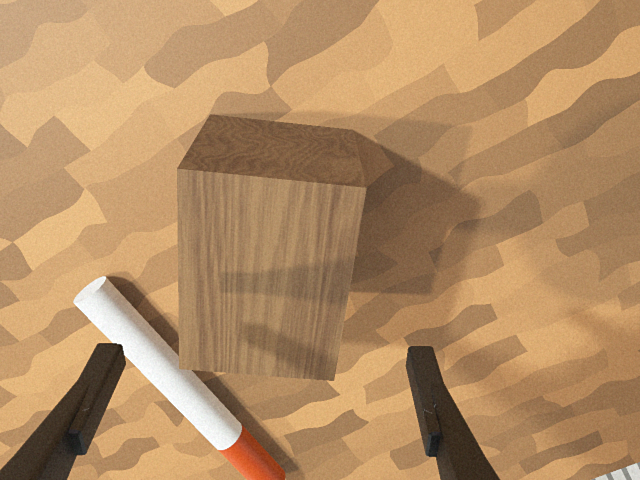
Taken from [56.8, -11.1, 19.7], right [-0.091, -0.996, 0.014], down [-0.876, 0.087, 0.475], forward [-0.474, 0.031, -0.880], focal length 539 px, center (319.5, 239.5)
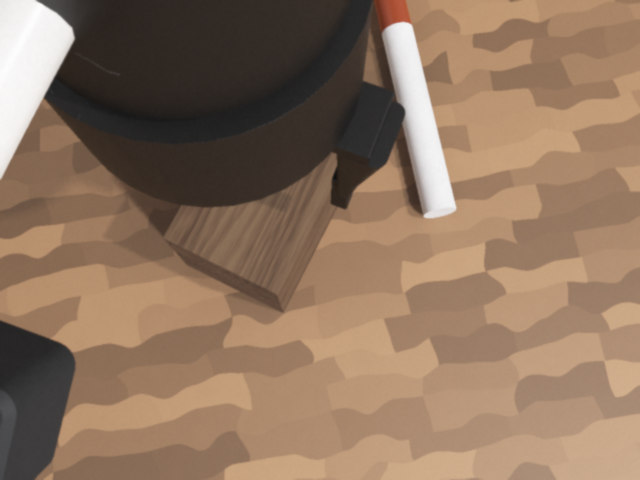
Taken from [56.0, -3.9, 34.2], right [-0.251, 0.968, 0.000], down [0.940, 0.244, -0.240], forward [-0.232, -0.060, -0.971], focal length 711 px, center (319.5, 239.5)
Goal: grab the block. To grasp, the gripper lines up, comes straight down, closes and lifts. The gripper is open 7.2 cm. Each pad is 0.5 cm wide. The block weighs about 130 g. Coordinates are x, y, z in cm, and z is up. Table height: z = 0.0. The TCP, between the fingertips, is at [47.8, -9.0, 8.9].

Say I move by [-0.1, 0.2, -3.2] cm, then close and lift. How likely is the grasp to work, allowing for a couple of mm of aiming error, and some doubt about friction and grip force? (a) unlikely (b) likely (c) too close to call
c

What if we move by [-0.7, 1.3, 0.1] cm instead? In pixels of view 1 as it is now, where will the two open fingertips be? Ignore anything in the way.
[81, 382] and [358, 384]

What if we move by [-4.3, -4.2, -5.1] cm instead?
[306, 345] and [498, 347]

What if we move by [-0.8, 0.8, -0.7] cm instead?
[113, 362] and [375, 364]

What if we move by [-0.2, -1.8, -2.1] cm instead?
[208, 305] and [455, 308]
